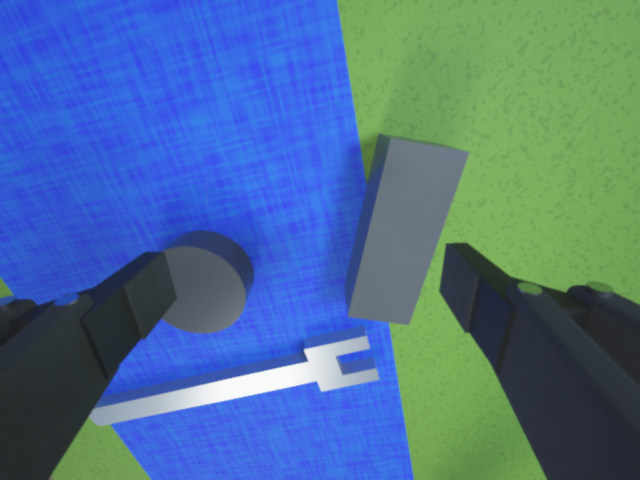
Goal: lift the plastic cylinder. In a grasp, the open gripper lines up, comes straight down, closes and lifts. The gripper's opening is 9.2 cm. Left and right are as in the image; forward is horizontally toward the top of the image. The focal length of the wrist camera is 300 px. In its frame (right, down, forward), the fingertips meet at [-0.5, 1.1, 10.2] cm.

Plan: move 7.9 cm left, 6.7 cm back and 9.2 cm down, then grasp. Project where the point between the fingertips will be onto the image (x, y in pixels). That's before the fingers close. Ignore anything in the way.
[203, 288]

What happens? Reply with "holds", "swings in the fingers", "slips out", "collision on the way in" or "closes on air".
holds

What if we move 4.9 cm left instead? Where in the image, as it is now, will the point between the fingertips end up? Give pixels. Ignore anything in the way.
[160, 270]

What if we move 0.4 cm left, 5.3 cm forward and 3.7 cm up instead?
[257, 89]
